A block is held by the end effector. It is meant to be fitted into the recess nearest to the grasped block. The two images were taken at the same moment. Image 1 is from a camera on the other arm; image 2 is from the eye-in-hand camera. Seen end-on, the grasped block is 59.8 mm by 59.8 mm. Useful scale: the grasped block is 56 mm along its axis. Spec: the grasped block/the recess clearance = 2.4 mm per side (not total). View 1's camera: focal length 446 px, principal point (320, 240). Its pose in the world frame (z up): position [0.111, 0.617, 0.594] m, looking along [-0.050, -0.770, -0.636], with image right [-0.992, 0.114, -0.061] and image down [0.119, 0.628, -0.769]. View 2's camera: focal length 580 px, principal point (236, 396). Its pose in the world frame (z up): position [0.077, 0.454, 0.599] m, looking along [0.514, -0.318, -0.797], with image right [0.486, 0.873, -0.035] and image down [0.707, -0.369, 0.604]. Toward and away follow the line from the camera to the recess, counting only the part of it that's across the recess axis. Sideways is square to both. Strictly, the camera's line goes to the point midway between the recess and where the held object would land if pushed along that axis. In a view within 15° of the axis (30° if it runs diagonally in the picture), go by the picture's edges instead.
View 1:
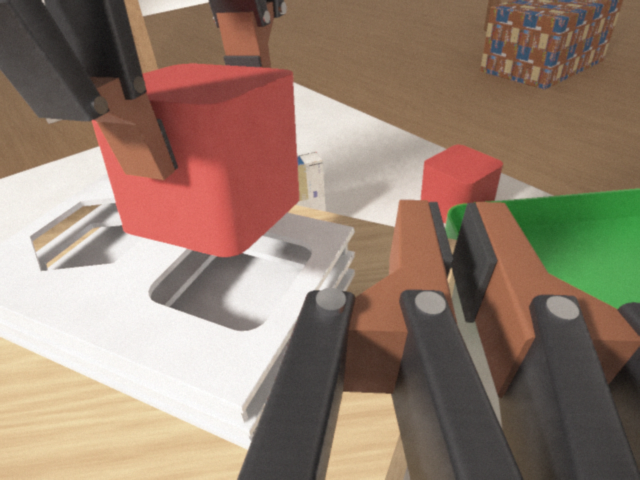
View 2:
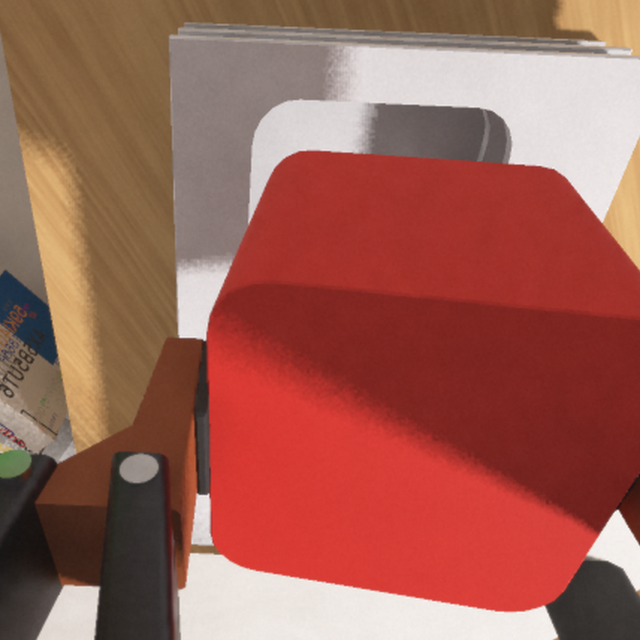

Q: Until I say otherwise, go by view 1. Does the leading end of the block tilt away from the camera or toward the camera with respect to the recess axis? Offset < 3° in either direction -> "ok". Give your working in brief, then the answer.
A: Leading end at (216, 212)
50 mm back along its center line: (197, 97)
If it were straight, that would be at (188, 103)
The difference has a component of 6.2 px away from the camera
At about 0.98 px/mm, that's 6.2 / 0.98 = 6.3 mm
Its back end leans asin(6.3 / 50) = 7° that way, so its leading end points toward the camera
Answer: Toward
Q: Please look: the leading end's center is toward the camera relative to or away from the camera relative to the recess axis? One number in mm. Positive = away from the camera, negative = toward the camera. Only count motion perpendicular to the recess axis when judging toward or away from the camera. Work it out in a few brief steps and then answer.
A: View 1: leading end at (216, 212), recess at (232, 269)
View 2: leading end at (394, 296), recess at (366, 234)
Let g be the gap along the axis, d the offset away from view 1's camera, and s the offset to the right in view 1
s ≈ -0.9 mm
In view 1 it looks 26.4 mm out along the axis: 0.75 g + 0.66 d = 26.4
In view 2 it looks 0.9 mm across the axis (right is positive): -0.97 d - 0.24 s = 0.9
Solving: g = 35.8 mm, d = -0.7 mm
Answer: -0.7
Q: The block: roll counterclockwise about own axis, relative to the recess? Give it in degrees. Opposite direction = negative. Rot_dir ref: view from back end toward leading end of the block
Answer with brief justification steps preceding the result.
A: Across its leading end, its midline runs from (163, 201) to (275, 224)
Matched to the recess, that would run from (163, 201) to (274, 224)
So it's rolled about 1° counterclockwise
Answer: +1
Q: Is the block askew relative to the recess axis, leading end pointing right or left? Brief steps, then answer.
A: Leading end at (216, 212)
50 mm back along its center line: (197, 97)
If it were straight, that would be at (188, 103)
The difference has a component of 10.8 px right
At about 2.7 px/mm, that's 10.8 / 2.7 = 4.0 mm
Its back end leans asin(4.0 / 50) = 5° that way, so its leading end points left
Answer: Left
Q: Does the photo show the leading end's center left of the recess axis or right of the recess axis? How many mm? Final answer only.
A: 0.9 mm left
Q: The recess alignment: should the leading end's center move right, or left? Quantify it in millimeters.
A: 0.9 mm right
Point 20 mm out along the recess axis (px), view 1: (225, 238)
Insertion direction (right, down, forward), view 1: [0.06, 0.77, 0.64]
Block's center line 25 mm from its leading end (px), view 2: (397, 358)
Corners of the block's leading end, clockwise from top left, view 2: (268, 146), (589, 168), (494, 415), (257, 385)
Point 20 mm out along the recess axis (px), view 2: (378, 265)
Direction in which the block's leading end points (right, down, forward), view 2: [0.18, -0.61, 0.77]
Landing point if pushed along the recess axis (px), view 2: (370, 234)
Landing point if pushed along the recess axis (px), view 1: (231, 270)
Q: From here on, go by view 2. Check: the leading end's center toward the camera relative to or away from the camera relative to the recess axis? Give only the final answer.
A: Away
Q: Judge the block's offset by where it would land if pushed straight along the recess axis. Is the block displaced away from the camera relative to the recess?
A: Yes
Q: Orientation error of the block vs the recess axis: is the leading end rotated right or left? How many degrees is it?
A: 8° right
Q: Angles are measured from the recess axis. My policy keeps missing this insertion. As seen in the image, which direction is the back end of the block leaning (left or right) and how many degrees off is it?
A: Left, 8 degrees
